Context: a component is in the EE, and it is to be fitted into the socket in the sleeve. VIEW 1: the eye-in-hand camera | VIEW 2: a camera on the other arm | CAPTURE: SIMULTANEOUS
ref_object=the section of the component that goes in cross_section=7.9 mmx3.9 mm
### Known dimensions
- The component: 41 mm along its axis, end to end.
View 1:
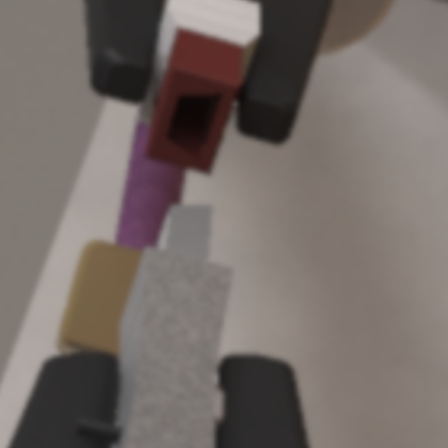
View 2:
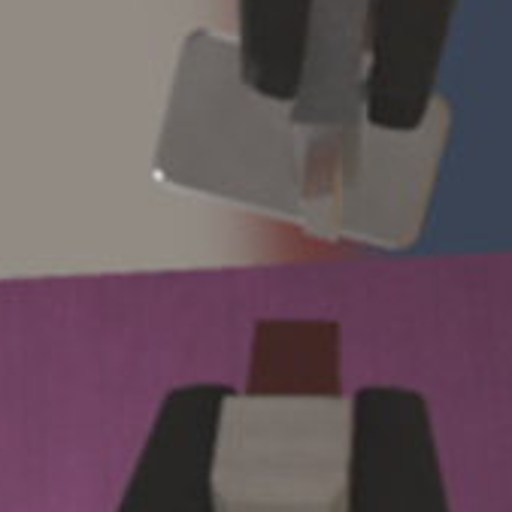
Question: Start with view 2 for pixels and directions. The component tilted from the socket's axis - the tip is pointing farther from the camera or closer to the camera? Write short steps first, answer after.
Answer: Tip at [318, 218]
30 mm back along its center line: [337, 54]
If it were straight, that would be at [331, 83]
The difference has a component of 30.7 px closer to the camera
At about 6.83 px/mm, that's 30.7 / 6.83 = 4.5 mm
Its back end leans asin(4.5 / 30) = 9° that way, so its tip points farther from the camera
So: Farther
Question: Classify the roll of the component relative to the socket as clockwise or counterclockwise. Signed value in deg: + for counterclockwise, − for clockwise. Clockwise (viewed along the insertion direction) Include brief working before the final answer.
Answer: Across its tip, its midline runs from [301, 218] to [335, 219]
Matched to the socket, that would run from [301, 218] to [335, 219]
So it's rolled about 0°
So: 0
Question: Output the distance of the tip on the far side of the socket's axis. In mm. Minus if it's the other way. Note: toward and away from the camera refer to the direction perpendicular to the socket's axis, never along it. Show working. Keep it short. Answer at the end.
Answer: View 2: tip at [318, 218], socket at [300, 365]
View 1: tip at [183, 228], socket at [191, 122]
Let g be the gap along the axis, d the offset away from view 2's camera, and s the offset to the right in view 2
s ≈ 0.4 mm
In view 2 it looks 16.8 mm out along the axis: 0.68 g - 0.74 d = 16.8
In view 1 it looks 10.6 mm out along the axis: 0.43 g - 0.9 d + 0.05 s = 10.6
Solving: g = 24.8 mm, d = 0.1 mm
So: 0.1
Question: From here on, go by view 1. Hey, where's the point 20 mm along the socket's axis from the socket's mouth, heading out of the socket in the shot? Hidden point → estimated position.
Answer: [182, 205]
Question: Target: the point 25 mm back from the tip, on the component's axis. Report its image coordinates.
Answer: [165, 405]
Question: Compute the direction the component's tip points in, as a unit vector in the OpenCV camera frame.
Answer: [0.04, -0.65, 0.76]
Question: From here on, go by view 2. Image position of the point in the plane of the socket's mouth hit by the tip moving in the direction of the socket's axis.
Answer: [304, 366]
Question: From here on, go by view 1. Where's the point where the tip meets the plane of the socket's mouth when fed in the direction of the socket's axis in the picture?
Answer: [195, 121]
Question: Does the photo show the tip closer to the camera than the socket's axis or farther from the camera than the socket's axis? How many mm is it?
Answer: Closer, 0.1 mm
